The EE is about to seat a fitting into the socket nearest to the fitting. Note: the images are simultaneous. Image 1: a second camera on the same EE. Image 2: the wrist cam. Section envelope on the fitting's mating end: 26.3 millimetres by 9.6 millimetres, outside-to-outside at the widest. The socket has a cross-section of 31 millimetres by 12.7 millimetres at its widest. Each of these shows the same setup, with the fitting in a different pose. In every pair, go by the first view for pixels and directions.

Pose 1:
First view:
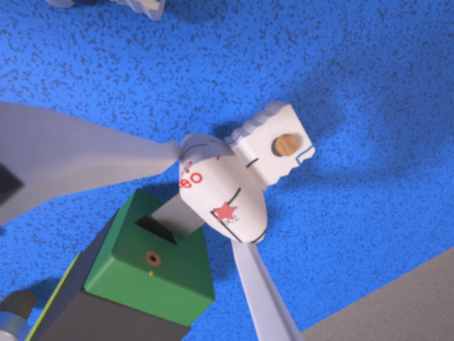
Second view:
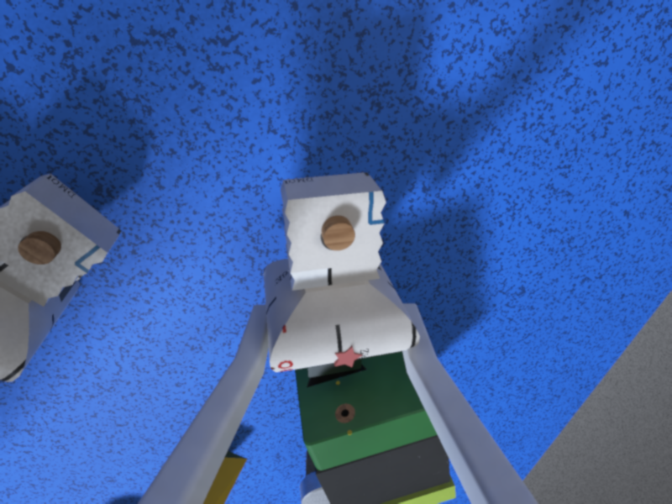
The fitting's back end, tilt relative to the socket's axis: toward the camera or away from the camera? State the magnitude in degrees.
Away, 3°

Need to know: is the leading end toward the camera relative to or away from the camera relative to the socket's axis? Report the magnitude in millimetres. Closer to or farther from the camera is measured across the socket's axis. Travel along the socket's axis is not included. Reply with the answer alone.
Toward, 6.2 mm

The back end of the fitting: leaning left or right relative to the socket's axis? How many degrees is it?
Right, 11°
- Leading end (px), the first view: (166, 223)
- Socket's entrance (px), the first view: (157, 228)
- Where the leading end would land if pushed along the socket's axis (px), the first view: (156, 235)
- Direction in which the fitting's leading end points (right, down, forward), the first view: [-0.79, 0.61, 0.09]
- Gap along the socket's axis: 10.3 mm

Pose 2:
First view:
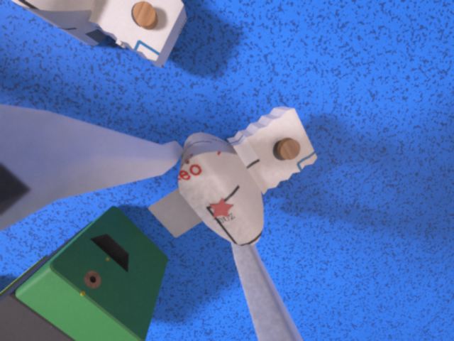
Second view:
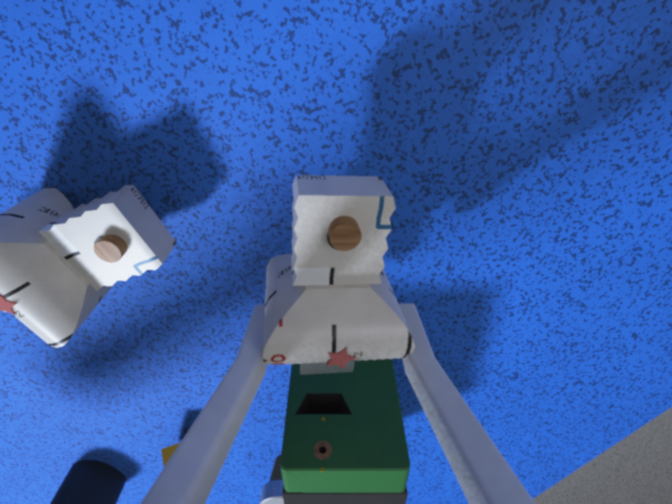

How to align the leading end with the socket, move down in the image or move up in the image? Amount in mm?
Up, 3.6 mm

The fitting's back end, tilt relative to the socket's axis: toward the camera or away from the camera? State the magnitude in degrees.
Away, 1°

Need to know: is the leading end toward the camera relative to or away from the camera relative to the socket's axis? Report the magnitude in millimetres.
Toward, 6.6 mm

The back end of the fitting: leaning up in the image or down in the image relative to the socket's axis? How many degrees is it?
Down, 5°
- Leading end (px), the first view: (162, 219)
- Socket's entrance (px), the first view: (114, 249)
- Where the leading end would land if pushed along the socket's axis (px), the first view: (111, 258)
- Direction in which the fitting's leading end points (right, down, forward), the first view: [-0.84, 0.54, 0.06]
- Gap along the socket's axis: 42.1 mm

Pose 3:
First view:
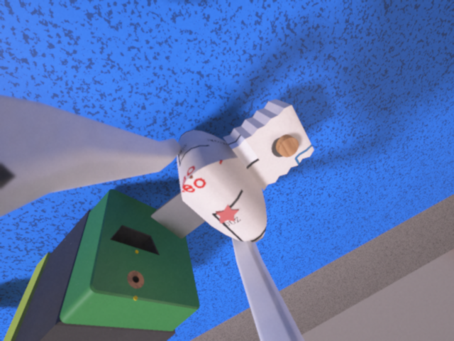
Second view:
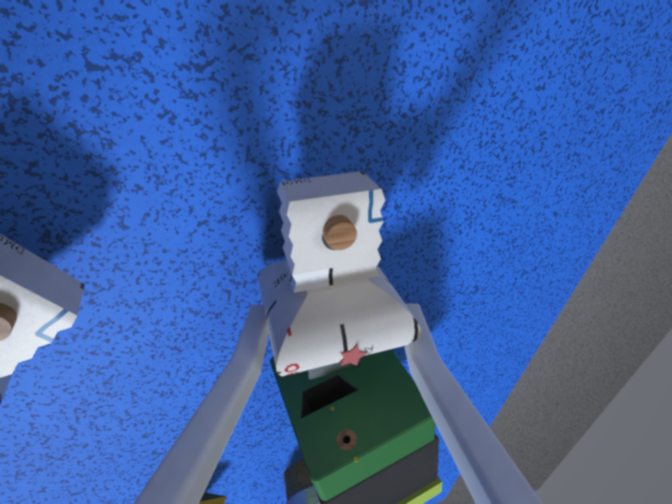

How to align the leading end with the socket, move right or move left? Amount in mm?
Left, 6.1 mm

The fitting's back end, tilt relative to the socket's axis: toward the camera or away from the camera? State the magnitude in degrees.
Away, 5°

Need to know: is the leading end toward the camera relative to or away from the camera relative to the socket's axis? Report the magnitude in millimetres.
Away, 4.4 mm

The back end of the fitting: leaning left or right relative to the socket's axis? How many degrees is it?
Right, 8°
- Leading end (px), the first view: (166, 223)
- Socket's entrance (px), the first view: (136, 238)
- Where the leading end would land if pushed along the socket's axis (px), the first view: (147, 242)
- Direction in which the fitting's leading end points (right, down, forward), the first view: [-0.79, 0.61, 0.09]
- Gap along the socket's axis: 18.5 mm
